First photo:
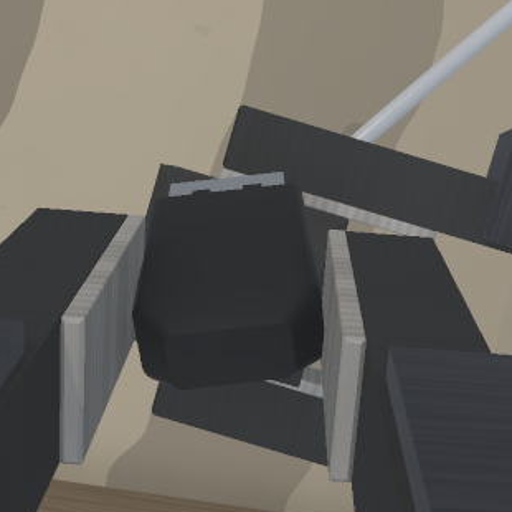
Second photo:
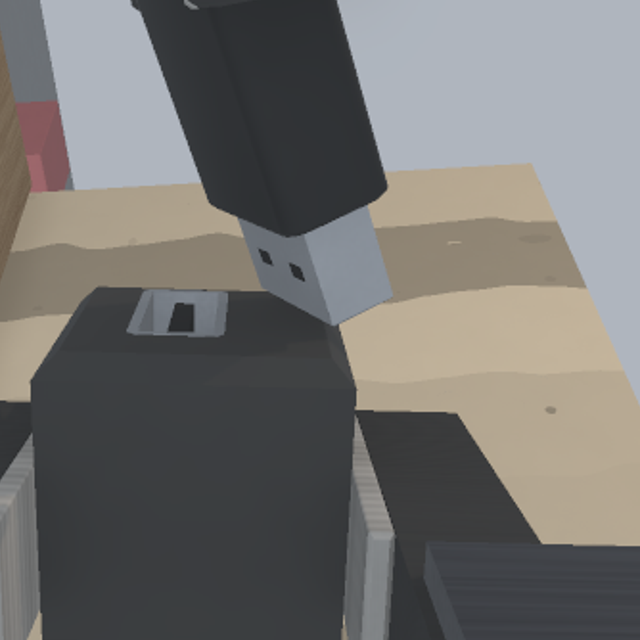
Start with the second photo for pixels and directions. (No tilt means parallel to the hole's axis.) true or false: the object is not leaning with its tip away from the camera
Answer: false
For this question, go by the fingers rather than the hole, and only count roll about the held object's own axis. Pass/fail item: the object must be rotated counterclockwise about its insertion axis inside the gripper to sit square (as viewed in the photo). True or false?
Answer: False
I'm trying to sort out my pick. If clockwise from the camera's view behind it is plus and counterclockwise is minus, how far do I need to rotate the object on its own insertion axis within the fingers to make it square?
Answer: 9.8°
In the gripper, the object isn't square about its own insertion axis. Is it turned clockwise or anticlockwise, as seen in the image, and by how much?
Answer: anticlockwise, 9.8°
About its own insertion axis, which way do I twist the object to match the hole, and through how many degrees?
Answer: Clockwise, through 22.7 degrees.
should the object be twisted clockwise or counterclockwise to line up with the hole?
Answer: clockwise
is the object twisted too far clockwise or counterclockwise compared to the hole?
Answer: counterclockwise
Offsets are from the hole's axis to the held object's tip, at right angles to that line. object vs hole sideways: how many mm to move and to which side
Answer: 15.7 mm, left
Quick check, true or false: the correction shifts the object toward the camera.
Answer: True
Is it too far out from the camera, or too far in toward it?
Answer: Too far out from the camera, 0.7 mm.
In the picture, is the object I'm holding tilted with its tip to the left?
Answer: No
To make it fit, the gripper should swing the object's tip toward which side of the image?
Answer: Left
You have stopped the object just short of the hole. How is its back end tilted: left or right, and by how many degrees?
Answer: Left, 19.8°
